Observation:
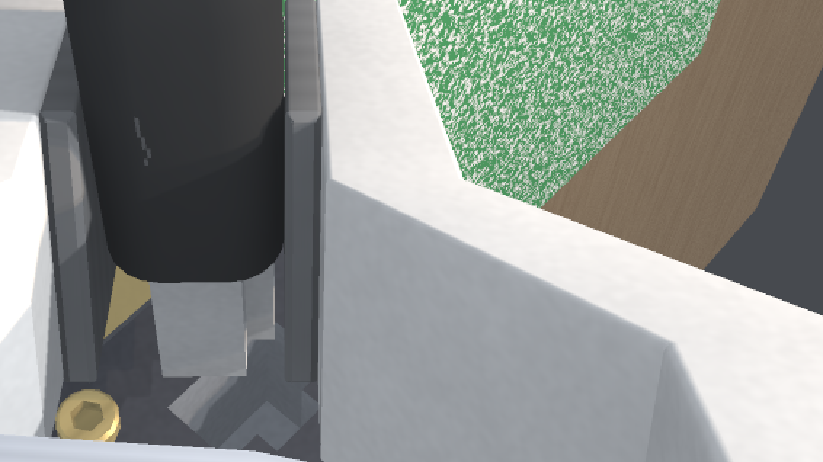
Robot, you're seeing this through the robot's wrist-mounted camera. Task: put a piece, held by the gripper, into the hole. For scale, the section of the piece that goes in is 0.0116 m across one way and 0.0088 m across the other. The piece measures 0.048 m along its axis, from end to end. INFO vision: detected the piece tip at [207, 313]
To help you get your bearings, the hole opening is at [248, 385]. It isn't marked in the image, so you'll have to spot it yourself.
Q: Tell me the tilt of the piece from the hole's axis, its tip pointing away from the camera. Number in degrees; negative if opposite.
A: 1.1
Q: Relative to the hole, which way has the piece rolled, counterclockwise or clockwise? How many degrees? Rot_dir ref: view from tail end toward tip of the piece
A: 42.4 degrees counterclockwise
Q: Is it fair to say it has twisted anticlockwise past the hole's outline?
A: Yes
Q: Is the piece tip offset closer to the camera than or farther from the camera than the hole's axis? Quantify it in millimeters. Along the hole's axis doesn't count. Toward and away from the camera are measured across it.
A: 3 mm farther
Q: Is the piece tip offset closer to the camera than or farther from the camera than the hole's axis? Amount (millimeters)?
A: 3 mm farther
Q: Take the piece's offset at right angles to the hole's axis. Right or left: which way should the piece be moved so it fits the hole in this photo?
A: right
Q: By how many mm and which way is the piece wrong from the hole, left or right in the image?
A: 3 mm left
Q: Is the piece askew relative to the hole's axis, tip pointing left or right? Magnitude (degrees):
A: 1.0 degrees right
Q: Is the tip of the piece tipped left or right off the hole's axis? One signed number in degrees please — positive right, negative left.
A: 1.0
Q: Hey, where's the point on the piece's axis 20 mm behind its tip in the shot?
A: [194, 165]
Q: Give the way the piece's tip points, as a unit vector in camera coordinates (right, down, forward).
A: [0.01, 0.67, 0.74]
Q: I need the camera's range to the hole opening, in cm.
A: 11.7 cm
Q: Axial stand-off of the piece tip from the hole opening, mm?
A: 6 mm
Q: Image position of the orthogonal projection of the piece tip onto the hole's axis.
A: [248, 346]
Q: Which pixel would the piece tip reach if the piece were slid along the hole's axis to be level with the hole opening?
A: [209, 353]
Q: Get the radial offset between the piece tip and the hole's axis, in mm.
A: 5
